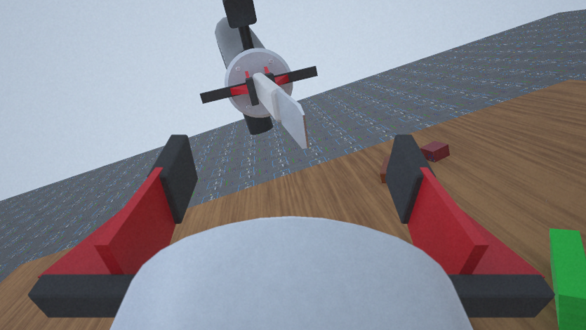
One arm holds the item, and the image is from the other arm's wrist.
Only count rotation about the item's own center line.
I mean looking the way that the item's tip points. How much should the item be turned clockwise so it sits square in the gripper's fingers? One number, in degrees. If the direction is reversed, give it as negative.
3.6
